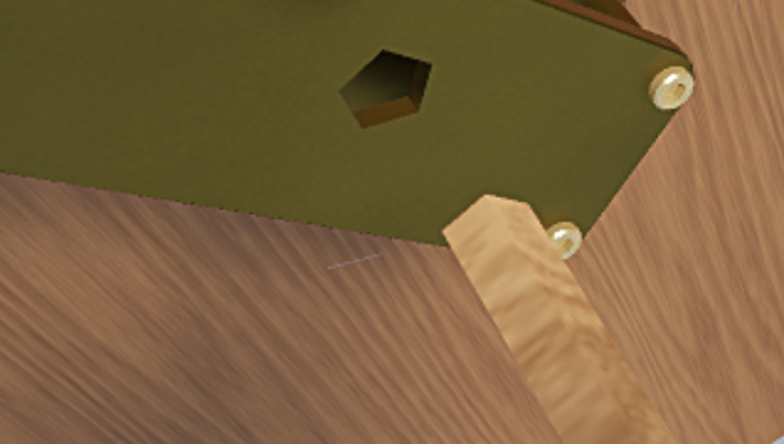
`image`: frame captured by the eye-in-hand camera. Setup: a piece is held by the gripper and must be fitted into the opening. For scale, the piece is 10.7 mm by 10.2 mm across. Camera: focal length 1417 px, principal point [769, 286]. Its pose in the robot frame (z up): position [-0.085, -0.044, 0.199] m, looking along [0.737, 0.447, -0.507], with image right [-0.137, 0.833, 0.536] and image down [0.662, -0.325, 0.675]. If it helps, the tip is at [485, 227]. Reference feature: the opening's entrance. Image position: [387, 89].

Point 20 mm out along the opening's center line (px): [453, 190]
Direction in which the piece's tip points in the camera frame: [-0.51, -0.71, 0.49]
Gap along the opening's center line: 27.8 mm
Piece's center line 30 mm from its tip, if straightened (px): [608, 411]
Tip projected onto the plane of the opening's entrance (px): [391, 84]
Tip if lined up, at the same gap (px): [481, 232]

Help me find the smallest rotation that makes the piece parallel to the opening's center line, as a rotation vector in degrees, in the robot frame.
[-2, -2, 0]

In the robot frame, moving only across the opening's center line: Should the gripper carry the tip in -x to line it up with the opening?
No

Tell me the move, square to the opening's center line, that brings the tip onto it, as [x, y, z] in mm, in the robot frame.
[0.7, -0.5, 0.0]

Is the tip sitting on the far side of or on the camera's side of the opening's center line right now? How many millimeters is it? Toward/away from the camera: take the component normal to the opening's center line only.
Camera's side, 0.5 mm
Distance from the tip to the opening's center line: 0.9 mm
